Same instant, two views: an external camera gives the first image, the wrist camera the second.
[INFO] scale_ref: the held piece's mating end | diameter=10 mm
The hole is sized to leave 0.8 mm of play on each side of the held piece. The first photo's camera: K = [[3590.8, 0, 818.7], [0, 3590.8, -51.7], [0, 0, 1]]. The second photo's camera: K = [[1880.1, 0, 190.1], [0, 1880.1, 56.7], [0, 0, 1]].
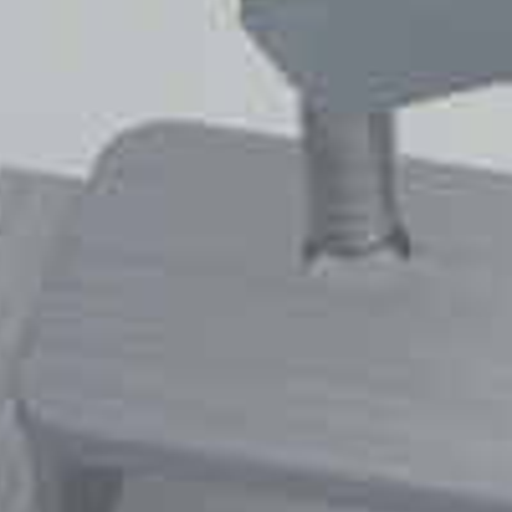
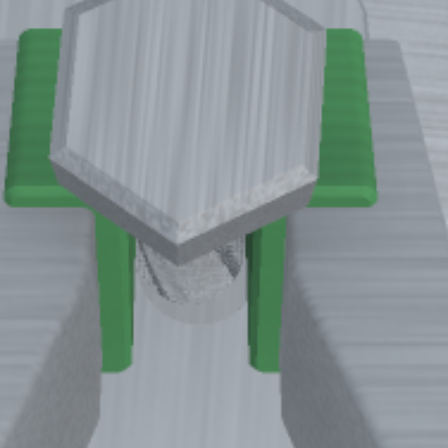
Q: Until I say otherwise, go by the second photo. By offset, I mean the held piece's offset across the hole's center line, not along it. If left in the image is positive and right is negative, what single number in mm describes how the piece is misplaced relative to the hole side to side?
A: +0.8 mm
